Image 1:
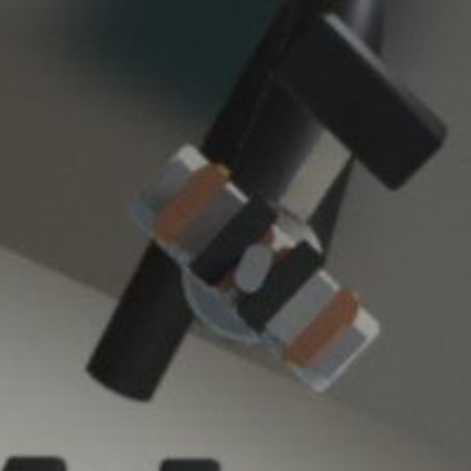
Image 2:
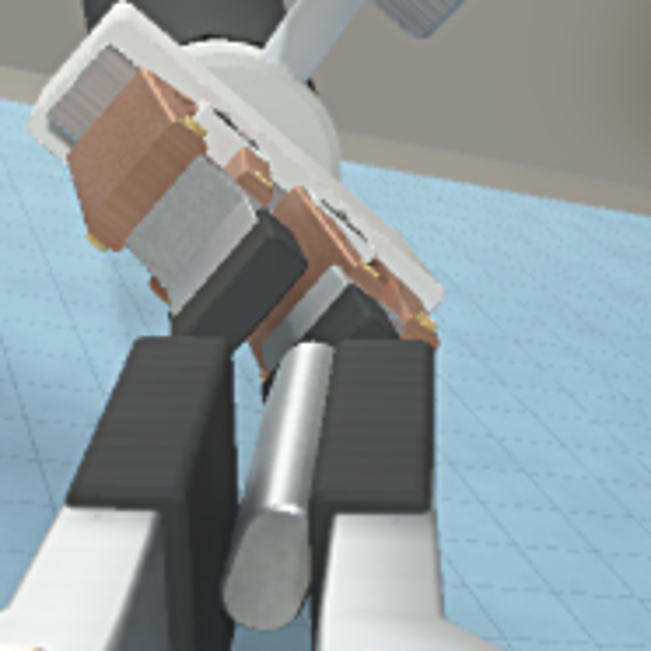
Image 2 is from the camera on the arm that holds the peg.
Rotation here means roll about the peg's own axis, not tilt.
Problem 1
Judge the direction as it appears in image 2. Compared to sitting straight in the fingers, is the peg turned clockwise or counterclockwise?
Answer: clockwise
